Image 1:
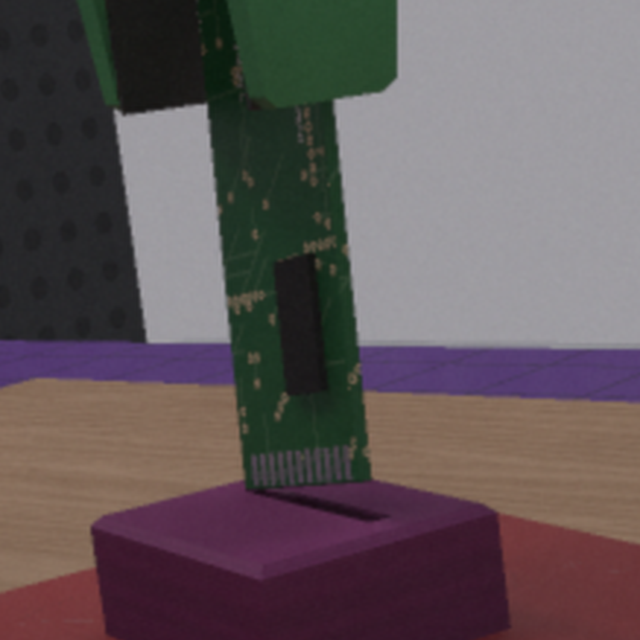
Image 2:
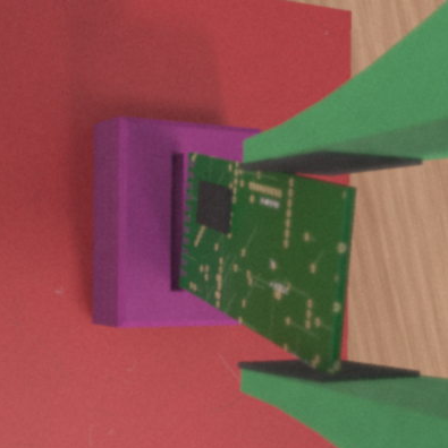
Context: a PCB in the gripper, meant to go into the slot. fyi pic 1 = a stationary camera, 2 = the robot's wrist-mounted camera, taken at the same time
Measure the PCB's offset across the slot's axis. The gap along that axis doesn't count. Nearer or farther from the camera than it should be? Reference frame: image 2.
farther
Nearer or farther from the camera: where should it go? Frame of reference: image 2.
nearer
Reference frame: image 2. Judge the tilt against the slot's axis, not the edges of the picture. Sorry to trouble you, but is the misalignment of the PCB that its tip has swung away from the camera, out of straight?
Yes
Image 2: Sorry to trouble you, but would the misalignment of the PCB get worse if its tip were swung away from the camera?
Yes
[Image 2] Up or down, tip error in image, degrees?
Up 8°
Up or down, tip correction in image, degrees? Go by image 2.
Down 8°
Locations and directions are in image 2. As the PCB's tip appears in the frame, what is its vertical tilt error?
Tip tilted up
